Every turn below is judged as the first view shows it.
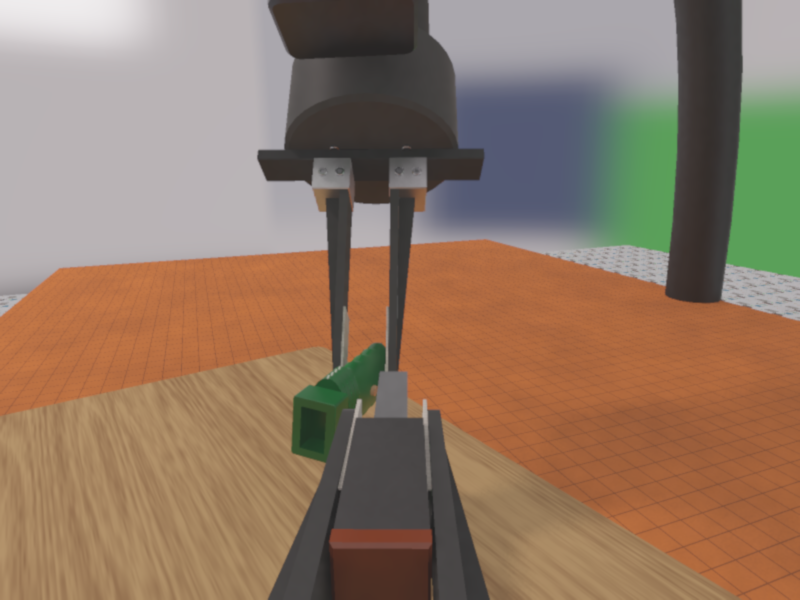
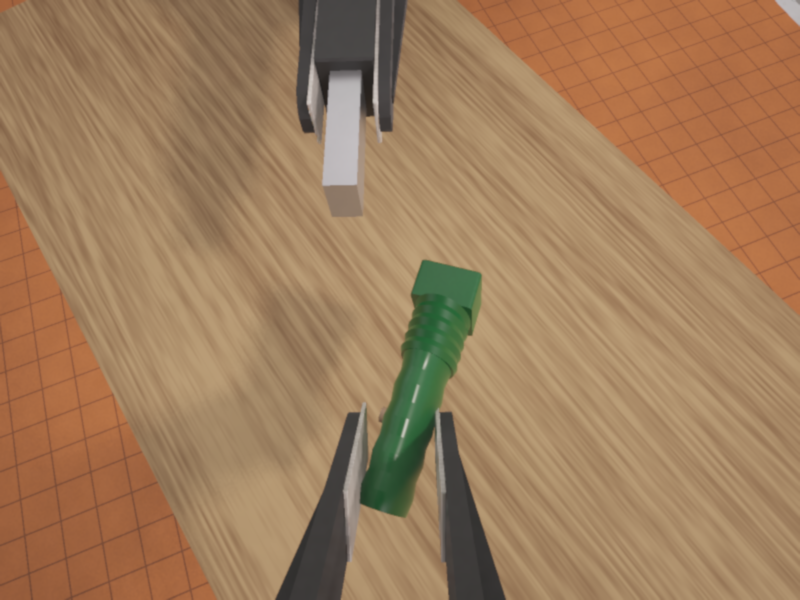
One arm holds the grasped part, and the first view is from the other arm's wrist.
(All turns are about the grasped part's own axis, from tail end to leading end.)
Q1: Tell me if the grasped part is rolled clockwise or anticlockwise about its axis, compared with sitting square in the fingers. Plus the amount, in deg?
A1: Clockwise, 6°
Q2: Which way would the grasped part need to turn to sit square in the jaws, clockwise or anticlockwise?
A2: Anticlockwise
